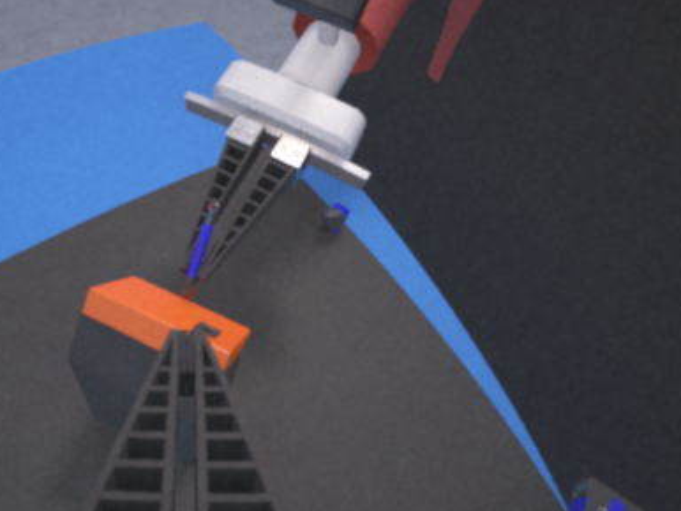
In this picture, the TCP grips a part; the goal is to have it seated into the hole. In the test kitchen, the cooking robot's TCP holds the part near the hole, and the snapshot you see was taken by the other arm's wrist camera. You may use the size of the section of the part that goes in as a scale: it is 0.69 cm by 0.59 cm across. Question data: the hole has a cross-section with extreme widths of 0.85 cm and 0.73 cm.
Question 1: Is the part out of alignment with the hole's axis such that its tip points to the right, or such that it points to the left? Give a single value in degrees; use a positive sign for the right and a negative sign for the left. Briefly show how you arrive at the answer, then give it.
Tip at (185, 298)
50 mm back along its center line: (212, 213)
If it were straight, that would be at (218, 215)
The difference has a component of 6.5 px to the left
At about 1.84 px/mm, that's 6.5 / 1.84 = 3.5 mm
Its rear end leans asin(3.5 / 50) = 4° that way, so its tip points to the right
So: 4

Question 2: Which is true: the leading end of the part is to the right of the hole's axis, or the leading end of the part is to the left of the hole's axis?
Left

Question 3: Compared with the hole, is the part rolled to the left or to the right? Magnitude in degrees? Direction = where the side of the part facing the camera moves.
Unclear from this view: probably between 40° left and 27° right. A closer look or another angle would help.
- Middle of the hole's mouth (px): (208, 328)

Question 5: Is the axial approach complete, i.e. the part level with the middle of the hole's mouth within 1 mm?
Yes
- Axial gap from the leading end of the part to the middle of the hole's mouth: 0.4 mm
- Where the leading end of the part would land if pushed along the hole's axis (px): (185, 299)
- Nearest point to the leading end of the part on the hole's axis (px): (208, 328)
